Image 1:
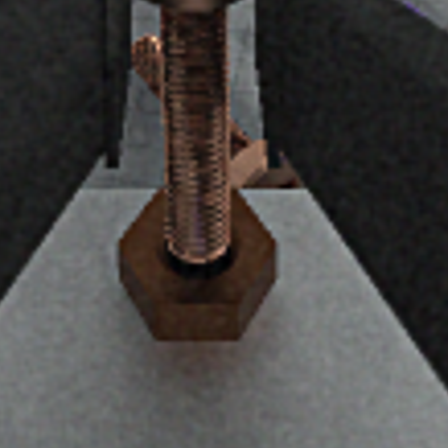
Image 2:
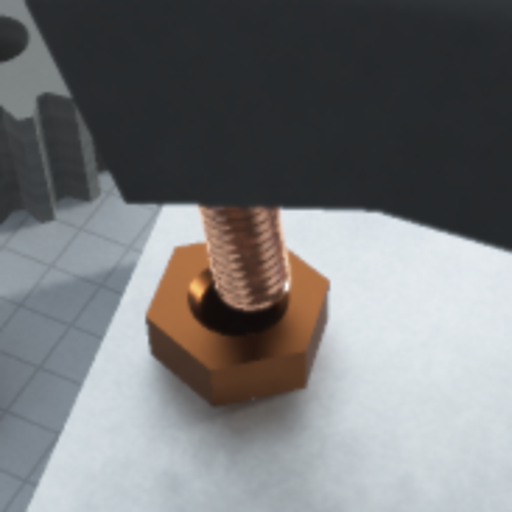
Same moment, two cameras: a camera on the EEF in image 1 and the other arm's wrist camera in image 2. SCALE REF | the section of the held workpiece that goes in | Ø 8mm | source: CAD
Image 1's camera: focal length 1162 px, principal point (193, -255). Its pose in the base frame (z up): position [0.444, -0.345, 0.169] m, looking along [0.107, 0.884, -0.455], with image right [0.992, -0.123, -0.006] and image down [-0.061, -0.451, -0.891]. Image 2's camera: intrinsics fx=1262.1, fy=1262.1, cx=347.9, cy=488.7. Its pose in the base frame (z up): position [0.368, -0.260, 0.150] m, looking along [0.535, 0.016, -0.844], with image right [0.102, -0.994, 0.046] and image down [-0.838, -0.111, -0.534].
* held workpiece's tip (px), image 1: (198, 240)
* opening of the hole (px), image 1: (197, 243)
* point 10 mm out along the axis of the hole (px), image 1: (197, 186)
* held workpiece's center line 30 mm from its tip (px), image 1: (194, 34)
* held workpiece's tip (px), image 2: (253, 284)
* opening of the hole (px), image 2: (238, 297)
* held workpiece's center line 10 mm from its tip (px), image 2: (240, 215)
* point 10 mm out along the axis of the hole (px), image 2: (235, 231)
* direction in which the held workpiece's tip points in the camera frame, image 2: [0.07, 0.55, 0.83]
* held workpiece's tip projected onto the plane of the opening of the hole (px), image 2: (254, 299)
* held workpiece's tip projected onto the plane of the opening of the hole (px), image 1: (198, 254)

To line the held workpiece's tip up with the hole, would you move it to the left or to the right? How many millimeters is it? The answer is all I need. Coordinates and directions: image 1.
left, 0.2 mm

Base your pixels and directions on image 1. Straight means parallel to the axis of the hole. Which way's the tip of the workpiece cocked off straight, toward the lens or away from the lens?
Toward

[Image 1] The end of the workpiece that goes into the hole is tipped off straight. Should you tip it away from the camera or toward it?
away

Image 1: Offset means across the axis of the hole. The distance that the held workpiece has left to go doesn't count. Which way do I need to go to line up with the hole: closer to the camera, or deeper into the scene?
Deeper into the scene.

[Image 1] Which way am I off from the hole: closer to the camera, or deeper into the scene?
Closer to the camera.

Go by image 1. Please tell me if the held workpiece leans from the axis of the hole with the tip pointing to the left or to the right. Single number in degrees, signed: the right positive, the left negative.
1
